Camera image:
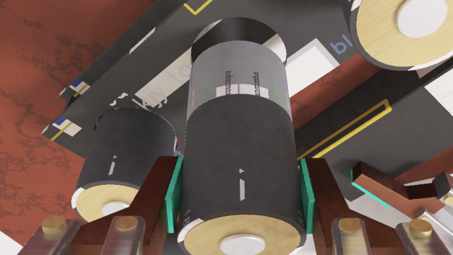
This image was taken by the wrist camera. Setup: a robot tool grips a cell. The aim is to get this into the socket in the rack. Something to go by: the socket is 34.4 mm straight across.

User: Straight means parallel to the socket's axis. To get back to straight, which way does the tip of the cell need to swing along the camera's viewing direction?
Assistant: Away from the camera

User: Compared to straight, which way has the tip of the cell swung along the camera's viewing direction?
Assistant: Toward the camera

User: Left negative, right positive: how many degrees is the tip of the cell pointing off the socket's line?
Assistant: -1.6°

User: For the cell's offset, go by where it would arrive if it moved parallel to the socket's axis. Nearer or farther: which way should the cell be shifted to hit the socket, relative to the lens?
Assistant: Nearer

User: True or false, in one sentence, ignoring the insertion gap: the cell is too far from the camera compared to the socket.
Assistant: True, it is too far from the camera.

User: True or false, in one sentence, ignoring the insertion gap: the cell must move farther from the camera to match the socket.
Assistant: False, it must not move farther from the camera.
